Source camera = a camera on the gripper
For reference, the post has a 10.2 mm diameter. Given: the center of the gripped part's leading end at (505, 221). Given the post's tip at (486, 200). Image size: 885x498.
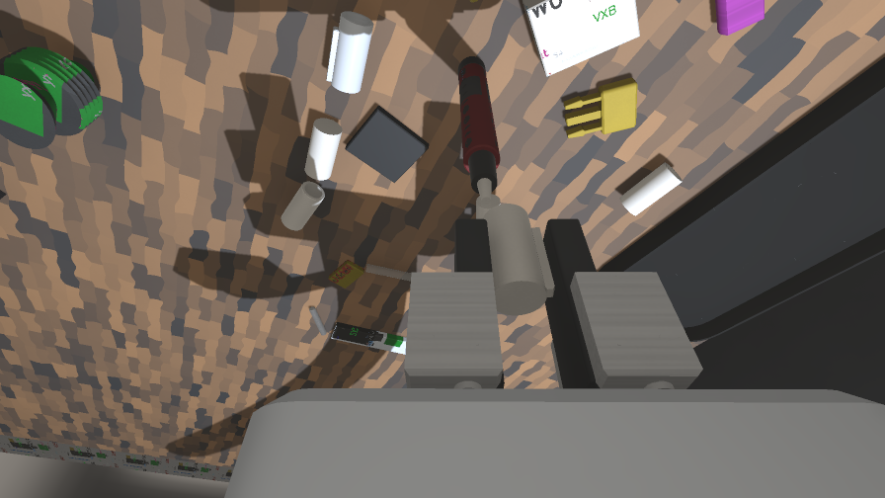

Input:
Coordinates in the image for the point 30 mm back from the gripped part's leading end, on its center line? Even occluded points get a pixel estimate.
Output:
(517, 292)

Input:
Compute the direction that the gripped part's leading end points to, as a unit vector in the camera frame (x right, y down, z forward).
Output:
[0.00, -0.71, 0.70]

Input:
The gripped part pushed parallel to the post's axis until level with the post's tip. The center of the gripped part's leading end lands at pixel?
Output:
(503, 208)

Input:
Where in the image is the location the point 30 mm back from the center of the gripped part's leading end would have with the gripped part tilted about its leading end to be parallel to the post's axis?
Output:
(516, 292)

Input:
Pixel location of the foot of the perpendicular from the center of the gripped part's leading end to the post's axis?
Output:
(487, 213)

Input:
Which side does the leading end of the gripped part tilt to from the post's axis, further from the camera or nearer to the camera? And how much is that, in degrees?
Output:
0 degrees

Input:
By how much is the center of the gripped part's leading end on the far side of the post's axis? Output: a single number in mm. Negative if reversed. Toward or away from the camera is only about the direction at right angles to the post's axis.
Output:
4

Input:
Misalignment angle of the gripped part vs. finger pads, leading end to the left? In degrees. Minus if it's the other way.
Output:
1

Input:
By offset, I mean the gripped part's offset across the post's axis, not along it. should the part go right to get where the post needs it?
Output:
no

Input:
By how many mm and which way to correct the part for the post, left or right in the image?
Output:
5 mm left
